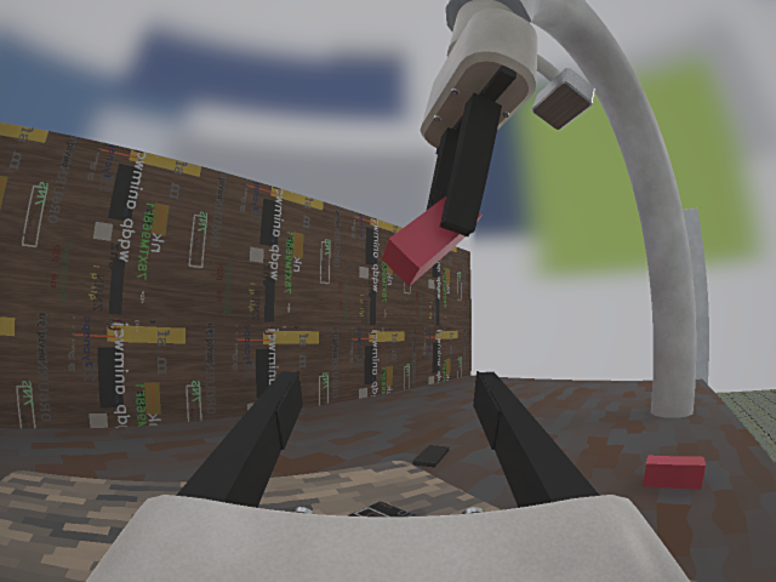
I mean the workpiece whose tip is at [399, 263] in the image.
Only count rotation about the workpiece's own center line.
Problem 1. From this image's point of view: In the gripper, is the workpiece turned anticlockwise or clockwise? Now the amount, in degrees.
anticlockwise, 14 deg

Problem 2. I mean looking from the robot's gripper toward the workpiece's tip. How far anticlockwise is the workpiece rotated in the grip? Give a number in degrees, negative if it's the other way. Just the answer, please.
-14

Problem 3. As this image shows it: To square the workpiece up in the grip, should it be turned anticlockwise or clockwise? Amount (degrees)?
clockwise, 14 deg

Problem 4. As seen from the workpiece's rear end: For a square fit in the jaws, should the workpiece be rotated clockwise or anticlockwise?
anticlockwise
